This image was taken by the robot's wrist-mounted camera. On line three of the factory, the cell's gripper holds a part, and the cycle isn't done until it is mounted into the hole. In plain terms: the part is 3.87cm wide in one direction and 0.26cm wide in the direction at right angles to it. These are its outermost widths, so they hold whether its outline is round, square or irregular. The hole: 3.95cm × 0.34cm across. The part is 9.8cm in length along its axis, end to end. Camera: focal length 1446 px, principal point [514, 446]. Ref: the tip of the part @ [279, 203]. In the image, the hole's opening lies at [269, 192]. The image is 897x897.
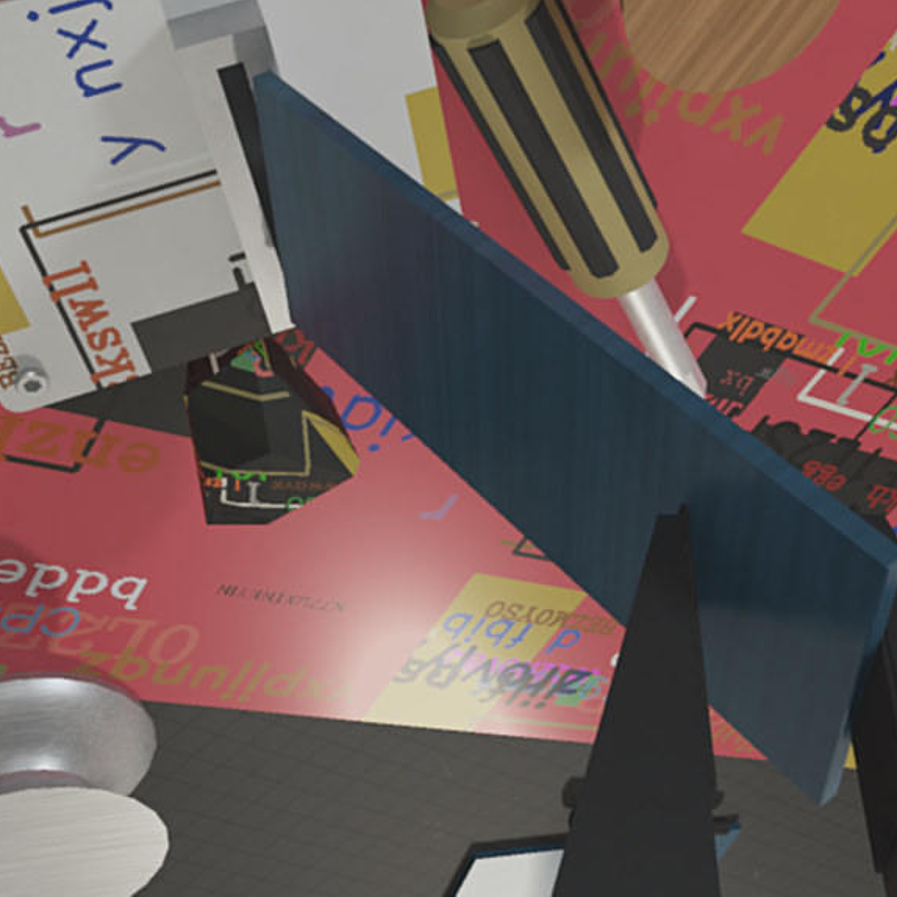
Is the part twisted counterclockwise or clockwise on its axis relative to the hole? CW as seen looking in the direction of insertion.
Clockwise
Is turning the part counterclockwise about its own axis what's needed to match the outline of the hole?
Yes
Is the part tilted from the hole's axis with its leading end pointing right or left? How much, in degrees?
Left, 21.8°
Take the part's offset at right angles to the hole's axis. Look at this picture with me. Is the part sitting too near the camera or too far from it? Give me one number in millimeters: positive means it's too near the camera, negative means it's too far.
+0.9 mm
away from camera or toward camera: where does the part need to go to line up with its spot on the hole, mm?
away from camera, 0.9 mm
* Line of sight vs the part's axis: 44.4°
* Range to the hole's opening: 19.6 cm
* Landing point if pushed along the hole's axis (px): [273, 185]
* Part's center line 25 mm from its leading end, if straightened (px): [321, 327]
